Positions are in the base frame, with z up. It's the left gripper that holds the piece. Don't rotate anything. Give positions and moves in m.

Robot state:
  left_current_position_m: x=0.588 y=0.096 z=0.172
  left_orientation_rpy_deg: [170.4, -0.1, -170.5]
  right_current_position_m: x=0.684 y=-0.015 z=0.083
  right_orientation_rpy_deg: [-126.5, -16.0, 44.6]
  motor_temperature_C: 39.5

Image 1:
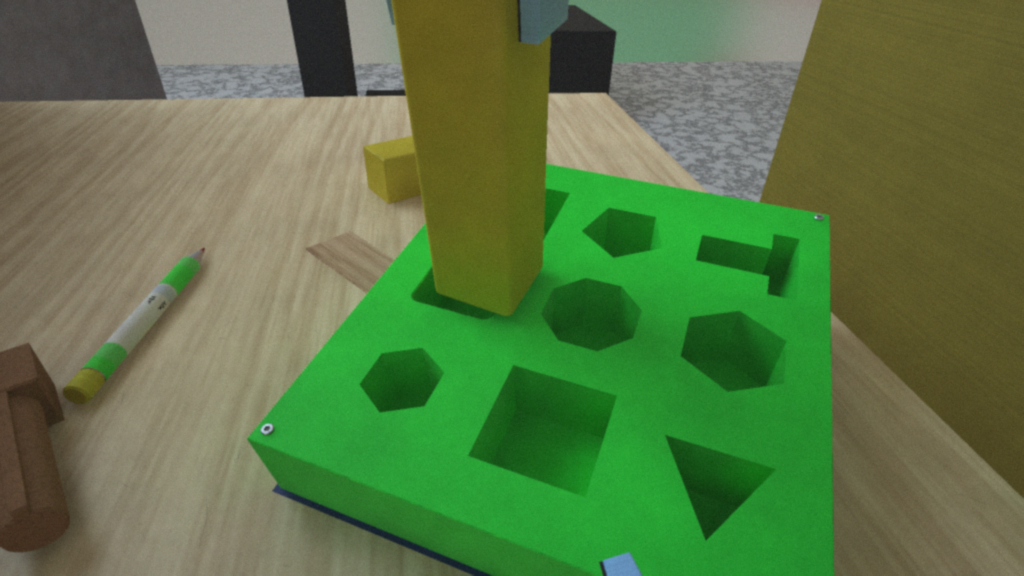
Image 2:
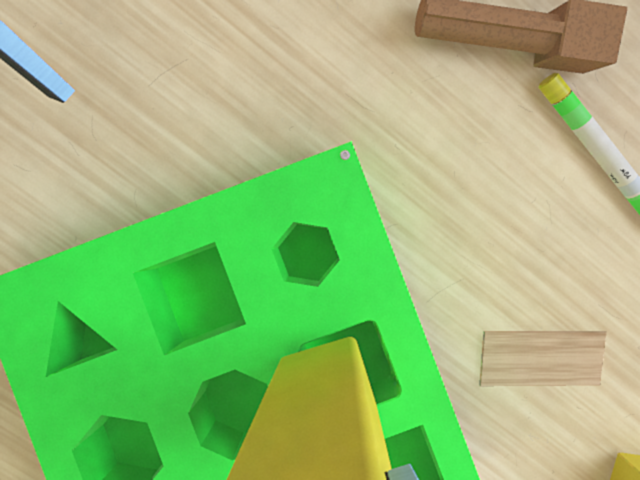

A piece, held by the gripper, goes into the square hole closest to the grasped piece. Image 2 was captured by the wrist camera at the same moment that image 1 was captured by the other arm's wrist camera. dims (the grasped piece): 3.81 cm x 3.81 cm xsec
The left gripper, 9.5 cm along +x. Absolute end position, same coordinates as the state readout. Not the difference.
x=0.683 y=0.096 z=0.172
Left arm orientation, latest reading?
[170.4, -0.1, -170.5]
